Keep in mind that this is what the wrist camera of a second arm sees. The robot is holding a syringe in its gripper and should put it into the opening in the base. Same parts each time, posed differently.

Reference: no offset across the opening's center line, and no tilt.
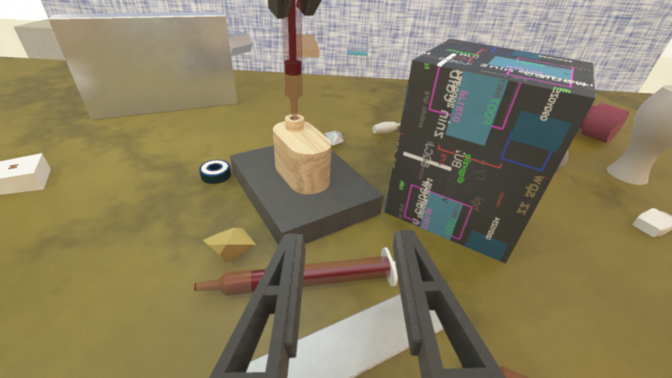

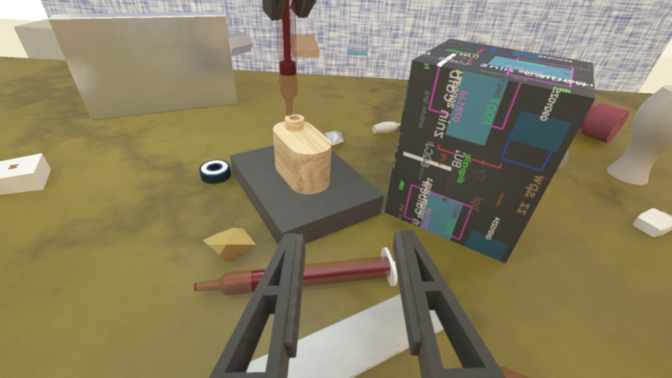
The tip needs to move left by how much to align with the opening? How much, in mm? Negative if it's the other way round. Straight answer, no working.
-3
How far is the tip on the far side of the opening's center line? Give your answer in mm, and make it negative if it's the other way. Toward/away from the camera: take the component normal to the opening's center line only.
+4
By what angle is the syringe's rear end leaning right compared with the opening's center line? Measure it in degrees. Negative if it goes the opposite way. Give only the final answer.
0

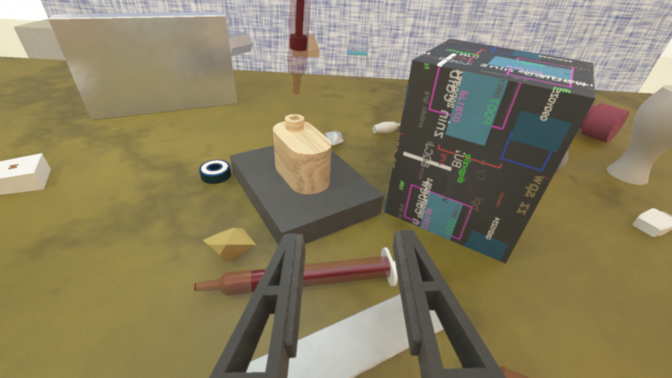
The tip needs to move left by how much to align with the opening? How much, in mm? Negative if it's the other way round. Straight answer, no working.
+1
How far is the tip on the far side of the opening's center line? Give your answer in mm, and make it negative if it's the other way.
+1
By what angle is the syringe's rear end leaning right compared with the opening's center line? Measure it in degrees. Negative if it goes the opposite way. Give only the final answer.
+4
